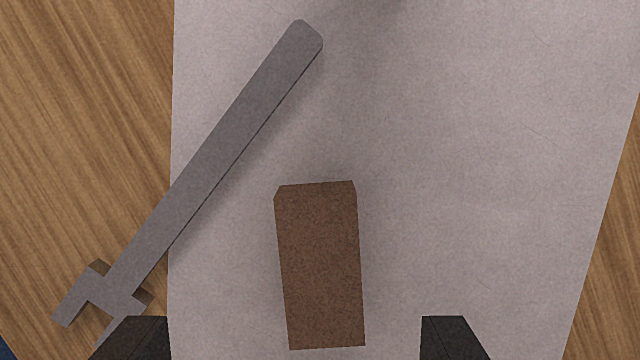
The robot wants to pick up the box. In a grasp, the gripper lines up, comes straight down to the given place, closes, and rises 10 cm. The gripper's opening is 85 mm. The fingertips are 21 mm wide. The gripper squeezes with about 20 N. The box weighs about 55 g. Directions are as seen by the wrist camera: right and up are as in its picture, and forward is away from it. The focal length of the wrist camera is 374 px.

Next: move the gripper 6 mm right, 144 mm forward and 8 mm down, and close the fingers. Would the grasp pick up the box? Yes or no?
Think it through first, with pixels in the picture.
Open fingertips: (258, 268) and (375, 267)
Their height above the table: 16 mm
Way in: clear.
The fingers overlap it by 21 mm from their tips.
Width at the pads: 53 mm
Once gripped, the pads press on it head-on.
Weight: about 55 g
Center of mass: (321, 263), 5 mm horizontally from the middle of where it's gripped
The pads can hold that.
Answer: Yes

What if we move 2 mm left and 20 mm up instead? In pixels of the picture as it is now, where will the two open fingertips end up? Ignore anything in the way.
(163, 284) and (412, 284)

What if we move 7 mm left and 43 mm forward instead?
(191, 302) and (378, 302)
